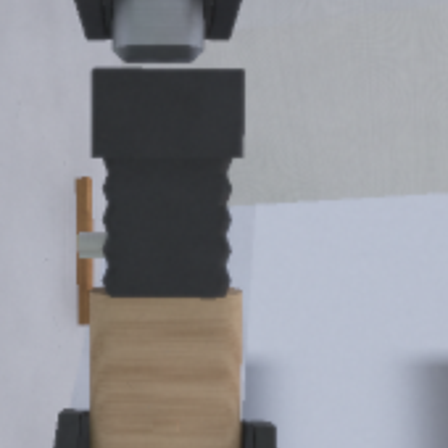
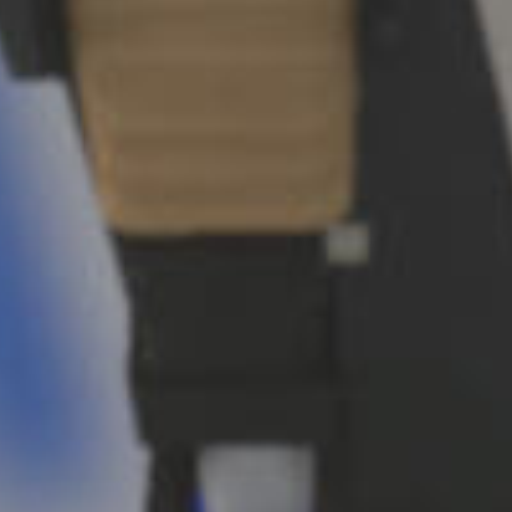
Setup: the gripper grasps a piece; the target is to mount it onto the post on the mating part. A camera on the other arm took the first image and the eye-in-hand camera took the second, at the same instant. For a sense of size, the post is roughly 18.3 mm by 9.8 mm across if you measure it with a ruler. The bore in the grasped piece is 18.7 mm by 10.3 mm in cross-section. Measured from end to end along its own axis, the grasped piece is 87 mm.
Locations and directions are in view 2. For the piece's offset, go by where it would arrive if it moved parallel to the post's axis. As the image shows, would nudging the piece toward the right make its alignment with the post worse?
No
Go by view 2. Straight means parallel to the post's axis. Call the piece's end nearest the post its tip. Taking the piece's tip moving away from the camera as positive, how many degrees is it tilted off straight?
-6°
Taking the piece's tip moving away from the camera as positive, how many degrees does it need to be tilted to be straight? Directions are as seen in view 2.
6°
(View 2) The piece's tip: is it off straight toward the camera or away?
Toward, by 6°.
